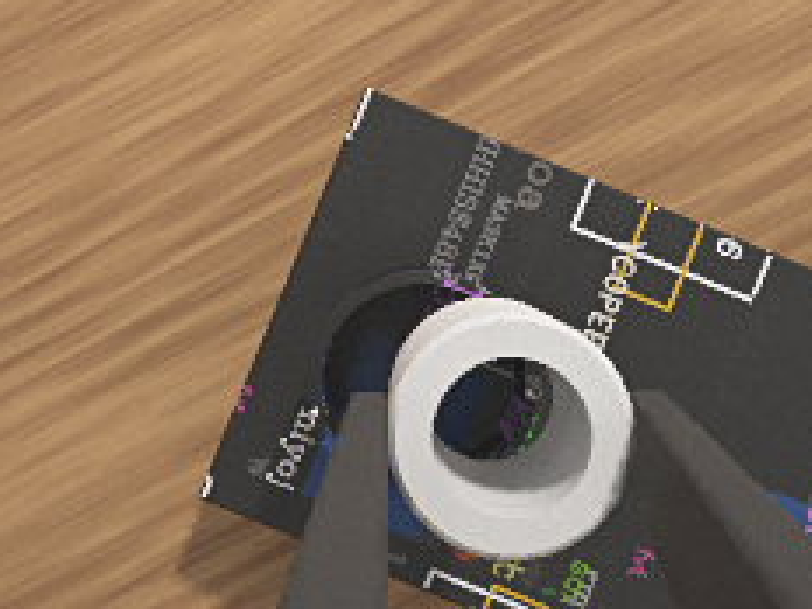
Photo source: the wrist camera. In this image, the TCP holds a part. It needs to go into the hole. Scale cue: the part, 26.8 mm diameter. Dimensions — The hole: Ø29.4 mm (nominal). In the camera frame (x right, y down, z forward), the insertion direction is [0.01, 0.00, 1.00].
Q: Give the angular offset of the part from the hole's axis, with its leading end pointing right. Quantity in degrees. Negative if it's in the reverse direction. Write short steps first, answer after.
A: Leading end at (488,396)
30 mm back along its center line: (511,436)
If it were straight, that would be at (511,436)
The difference has a component of 0.0 px right
At about 9.33 px/mm, that's 0.0 / 9.33 = 0.0 mm
Its tail end leans asin(0.0 / 30) = 0° that way
Answer: 0
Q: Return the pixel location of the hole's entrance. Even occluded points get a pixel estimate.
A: (423,387)
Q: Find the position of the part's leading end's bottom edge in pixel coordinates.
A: (488,495)
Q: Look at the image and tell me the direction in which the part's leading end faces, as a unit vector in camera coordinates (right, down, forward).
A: [0.01, 0.00, 1.00]
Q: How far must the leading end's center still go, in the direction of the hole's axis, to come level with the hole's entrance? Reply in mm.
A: Hard to tell from nearly end-on: probably 0 to 14 mm. A side view would help.
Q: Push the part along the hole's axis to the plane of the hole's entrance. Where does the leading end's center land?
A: (484,388)
